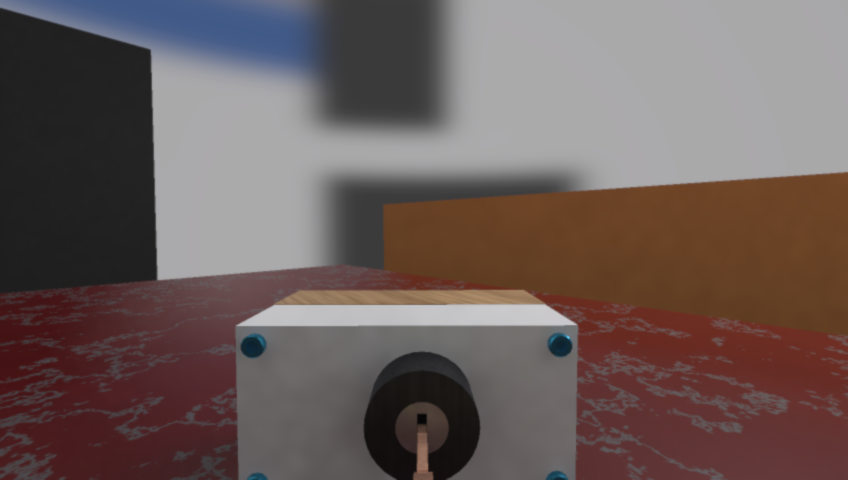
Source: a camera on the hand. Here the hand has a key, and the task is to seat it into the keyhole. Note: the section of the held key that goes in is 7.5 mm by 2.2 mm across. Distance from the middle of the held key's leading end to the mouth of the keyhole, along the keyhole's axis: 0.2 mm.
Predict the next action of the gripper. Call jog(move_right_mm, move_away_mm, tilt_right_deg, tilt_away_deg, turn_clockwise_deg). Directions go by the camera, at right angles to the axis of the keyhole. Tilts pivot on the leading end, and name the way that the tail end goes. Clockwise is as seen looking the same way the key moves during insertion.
jog(0.0, 0.0, 0, 0, 0)
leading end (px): x=421, y=428
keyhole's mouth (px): x=421, y=428
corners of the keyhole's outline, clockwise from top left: x=417, y=413, x=426, y=413, x=426, y=443, x=417, y=443
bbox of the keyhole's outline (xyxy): [417, 413, 426, 443]
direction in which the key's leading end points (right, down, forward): [-0.01, -0.03, 1.00]
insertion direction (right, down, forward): [-0.01, -0.04, 1.00]
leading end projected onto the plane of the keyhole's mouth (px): x=421, y=428
